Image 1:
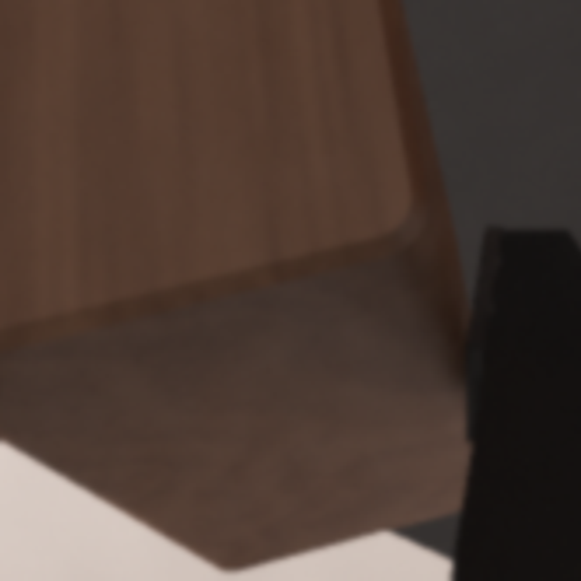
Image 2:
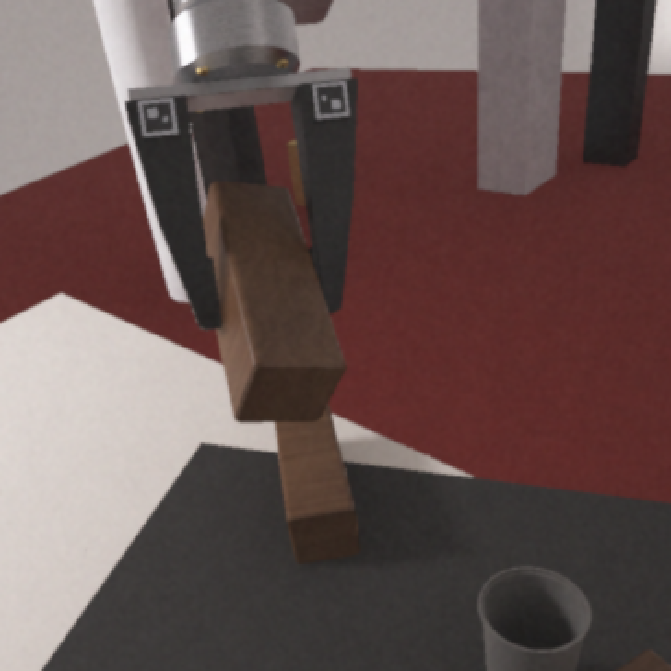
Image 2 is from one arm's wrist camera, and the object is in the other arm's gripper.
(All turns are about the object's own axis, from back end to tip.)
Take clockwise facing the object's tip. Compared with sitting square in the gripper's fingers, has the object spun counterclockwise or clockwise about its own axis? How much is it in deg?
14° clockwise
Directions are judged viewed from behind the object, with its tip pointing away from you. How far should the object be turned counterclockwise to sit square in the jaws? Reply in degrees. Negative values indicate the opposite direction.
-14
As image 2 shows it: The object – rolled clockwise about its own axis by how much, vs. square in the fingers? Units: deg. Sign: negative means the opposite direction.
+14
